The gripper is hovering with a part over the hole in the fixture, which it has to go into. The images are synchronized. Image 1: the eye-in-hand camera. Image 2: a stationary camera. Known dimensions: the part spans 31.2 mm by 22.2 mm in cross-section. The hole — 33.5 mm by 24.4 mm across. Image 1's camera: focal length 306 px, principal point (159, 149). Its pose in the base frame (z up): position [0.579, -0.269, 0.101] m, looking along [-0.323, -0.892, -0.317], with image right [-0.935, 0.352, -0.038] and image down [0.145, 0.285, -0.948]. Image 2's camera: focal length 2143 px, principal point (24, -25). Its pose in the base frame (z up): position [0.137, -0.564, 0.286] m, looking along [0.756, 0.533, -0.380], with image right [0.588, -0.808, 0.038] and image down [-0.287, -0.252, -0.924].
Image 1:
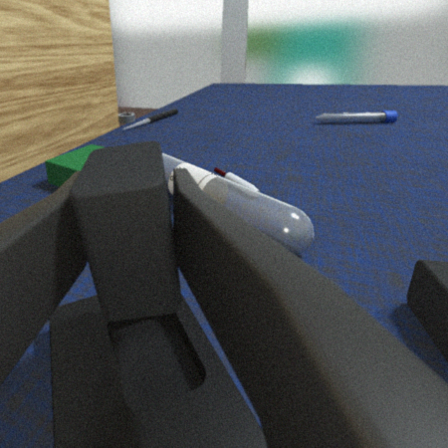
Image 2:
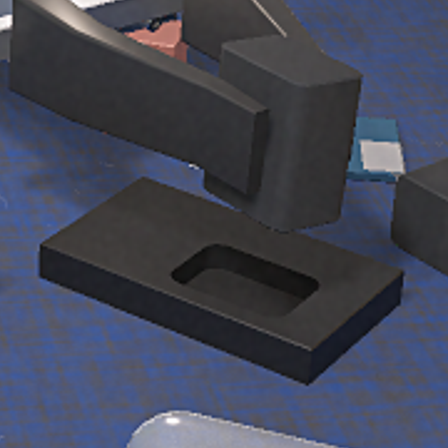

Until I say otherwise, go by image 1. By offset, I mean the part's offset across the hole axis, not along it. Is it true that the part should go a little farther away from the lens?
No
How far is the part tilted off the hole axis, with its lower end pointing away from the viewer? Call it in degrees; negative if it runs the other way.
1
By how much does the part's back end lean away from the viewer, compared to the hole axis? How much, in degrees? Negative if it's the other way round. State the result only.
-1
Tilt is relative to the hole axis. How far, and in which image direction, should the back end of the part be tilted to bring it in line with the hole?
6° to the right
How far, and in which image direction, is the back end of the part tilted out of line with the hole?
6° to the left
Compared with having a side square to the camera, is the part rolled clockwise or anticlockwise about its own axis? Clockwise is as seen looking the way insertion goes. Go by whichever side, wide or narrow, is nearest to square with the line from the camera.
Clockwise
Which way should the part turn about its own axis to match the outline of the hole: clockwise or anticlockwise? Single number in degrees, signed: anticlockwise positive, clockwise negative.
19
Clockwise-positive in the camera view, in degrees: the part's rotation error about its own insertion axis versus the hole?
19°
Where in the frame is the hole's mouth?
(152, 346)
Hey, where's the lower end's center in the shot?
(143, 275)
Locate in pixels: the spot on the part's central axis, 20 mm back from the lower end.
(132, 221)
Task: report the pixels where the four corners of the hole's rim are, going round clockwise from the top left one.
(104, 318), (167, 297), (212, 381), (129, 418)
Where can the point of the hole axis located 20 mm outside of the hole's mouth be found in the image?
(149, 296)
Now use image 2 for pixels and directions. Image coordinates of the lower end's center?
(270, 203)
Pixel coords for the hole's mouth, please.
(245, 279)
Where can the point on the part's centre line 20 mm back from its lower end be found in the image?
(281, 128)
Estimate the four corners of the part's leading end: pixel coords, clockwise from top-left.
(199, 186), (262, 174), (342, 220), (278, 234)
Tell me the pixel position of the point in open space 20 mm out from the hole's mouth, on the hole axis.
(251, 210)
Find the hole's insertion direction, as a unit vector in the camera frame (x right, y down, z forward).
[-0.04, 0.92, 0.38]
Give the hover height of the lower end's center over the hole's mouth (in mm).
24
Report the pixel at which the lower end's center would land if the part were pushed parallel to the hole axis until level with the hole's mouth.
(262, 286)
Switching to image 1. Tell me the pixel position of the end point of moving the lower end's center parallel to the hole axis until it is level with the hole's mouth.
(147, 333)
